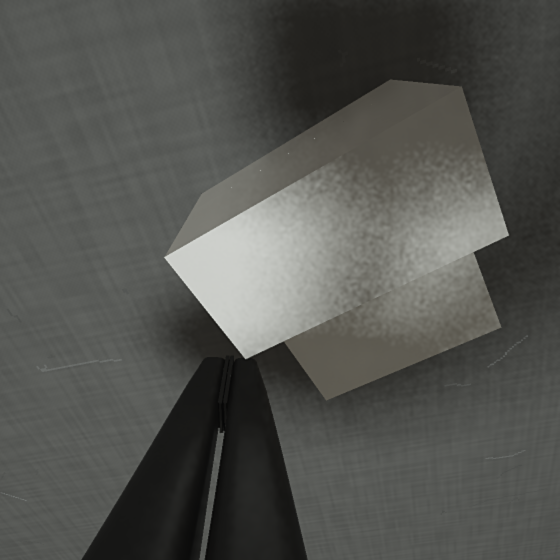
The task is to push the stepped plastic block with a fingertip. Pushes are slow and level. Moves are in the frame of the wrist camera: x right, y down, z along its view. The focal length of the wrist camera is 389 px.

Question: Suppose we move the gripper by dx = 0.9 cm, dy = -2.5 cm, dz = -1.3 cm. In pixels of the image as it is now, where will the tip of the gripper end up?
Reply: (260, 280)

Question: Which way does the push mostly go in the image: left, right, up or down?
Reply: up

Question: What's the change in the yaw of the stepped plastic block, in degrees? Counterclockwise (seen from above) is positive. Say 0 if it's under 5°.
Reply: -17

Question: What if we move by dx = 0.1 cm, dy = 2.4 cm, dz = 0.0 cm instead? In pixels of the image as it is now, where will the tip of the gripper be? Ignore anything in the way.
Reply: (234, 458)

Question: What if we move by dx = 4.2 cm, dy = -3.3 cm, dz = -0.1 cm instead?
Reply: (383, 248)

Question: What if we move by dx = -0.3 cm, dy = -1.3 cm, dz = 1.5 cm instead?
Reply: (226, 318)

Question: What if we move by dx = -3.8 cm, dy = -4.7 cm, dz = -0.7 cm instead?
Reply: (78, 194)
